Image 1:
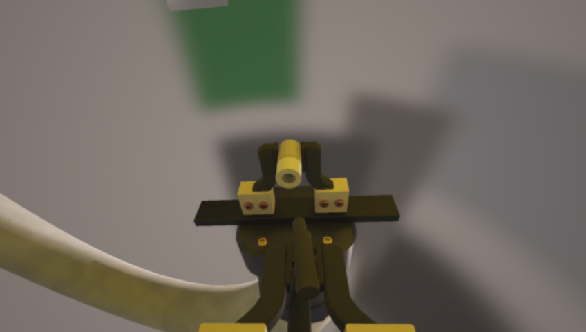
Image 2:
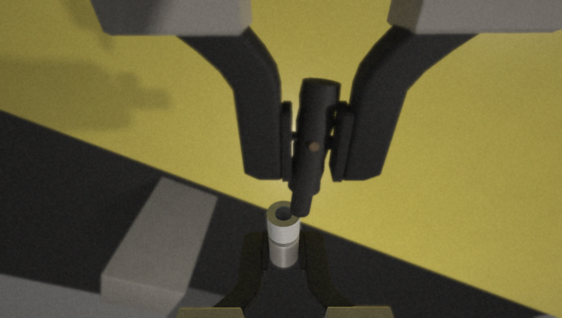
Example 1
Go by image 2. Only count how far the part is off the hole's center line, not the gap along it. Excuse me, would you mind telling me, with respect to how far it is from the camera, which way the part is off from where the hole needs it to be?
Too near the camera
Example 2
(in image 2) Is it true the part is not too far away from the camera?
Yes
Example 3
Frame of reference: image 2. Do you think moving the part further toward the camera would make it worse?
Yes
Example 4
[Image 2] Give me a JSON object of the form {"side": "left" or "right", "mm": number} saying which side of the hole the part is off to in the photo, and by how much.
{"side": "right", "mm": 4.3}
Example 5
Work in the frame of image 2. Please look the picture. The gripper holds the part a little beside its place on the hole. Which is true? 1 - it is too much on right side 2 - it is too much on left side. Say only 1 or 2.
1
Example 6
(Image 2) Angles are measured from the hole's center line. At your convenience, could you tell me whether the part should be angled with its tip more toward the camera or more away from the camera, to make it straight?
Away
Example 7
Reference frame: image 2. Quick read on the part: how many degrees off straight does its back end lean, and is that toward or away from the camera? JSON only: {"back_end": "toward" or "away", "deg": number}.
{"back_end": "away", "deg": 6.5}
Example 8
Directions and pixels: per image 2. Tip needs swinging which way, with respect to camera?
Away from the camera.
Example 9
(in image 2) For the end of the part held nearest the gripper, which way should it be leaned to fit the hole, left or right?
left
